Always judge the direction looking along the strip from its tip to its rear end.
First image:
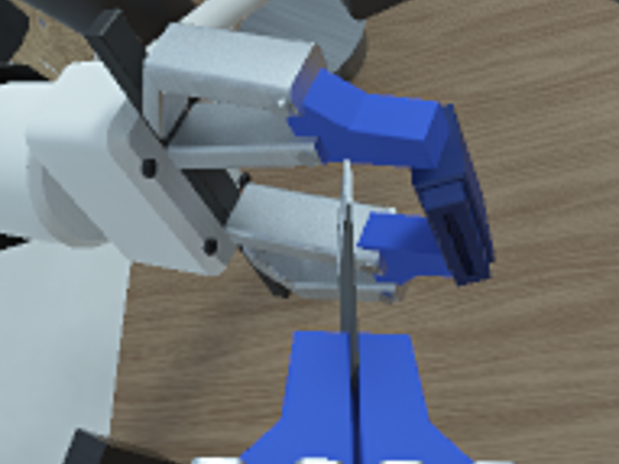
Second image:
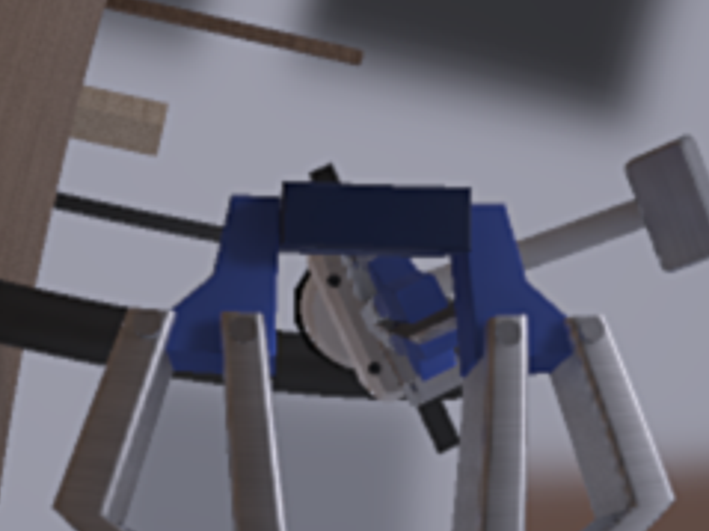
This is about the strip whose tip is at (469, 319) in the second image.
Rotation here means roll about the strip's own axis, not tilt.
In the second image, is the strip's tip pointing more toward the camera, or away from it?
Toward
